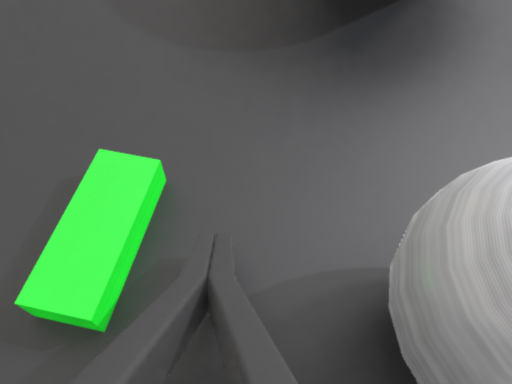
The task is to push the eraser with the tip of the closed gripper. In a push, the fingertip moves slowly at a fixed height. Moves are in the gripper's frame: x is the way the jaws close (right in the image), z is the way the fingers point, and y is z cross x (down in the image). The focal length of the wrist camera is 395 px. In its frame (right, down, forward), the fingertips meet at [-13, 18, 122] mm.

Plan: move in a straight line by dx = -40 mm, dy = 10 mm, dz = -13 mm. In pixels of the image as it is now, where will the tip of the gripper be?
[73, 299]

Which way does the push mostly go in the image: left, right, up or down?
left

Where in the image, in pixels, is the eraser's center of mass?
[101, 232]

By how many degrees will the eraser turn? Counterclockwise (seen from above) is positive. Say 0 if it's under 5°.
-26
